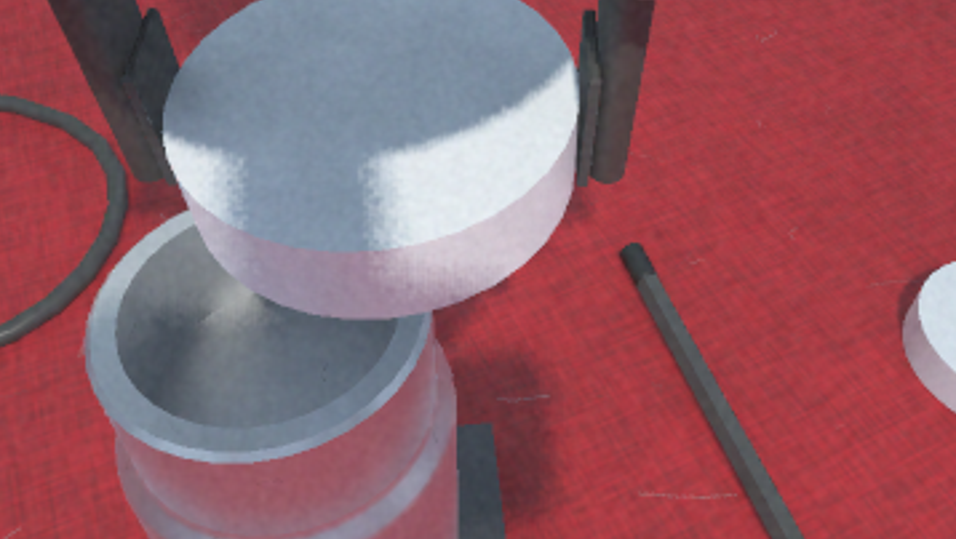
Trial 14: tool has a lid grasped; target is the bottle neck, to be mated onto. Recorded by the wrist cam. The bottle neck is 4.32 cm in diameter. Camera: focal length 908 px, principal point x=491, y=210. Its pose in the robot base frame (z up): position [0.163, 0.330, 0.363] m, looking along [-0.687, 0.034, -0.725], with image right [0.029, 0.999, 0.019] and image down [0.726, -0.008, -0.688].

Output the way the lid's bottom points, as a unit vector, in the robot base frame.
[-0.05, 0.05, -1.00]
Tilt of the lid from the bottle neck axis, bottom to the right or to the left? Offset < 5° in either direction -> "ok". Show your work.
Bottom at x=384, y=162
10 mm back along its center line: x=375, y=104
If it were straight, that would be at x=379, y=101
The difference has a component of 4.8 px to the left
At about 8.41 px/mm, that's 4.8 / 8.41 = 0.6 mm
Its tail end leans asin(0.6 / 10) = 3° that way, so its bottom points to the right
So: ok
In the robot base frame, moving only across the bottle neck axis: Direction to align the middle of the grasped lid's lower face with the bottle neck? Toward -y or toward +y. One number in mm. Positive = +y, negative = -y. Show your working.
Move to the right ≈ -18.2 mm, along [-0.22, 0.98, 0.00]
Move away from the viewer ≈ -9.5 mm, along [-0.98, -0.22, 0.00]
y: -18.2 × 0.98 + -9.5 × -0.22 = -15.7 mm
So: -15.7
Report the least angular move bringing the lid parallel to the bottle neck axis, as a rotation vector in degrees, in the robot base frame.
[-3, -3, 0]
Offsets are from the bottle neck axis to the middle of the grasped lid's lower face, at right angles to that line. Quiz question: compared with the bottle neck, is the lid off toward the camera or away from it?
Away from it
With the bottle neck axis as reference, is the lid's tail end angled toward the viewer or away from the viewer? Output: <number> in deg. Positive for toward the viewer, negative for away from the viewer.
2
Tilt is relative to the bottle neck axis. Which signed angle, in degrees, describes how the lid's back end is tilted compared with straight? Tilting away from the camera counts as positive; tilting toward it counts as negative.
-2°
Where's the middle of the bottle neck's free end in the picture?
x=261, y=303
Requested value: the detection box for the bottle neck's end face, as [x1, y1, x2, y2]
[89, 188, 424, 452]
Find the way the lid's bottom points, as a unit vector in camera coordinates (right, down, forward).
[0.03, 0.65, 0.76]
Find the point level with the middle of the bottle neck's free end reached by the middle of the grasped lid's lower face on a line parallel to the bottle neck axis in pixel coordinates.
x=390, y=225
